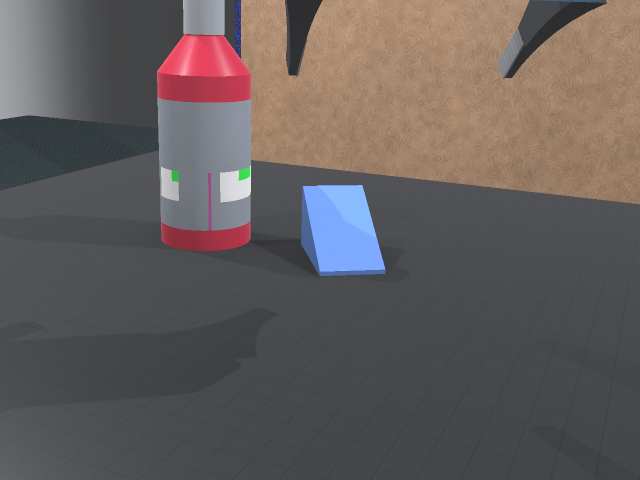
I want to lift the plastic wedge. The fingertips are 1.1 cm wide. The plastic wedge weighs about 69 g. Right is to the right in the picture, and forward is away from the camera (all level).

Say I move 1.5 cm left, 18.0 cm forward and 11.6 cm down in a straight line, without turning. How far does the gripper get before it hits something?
All the way
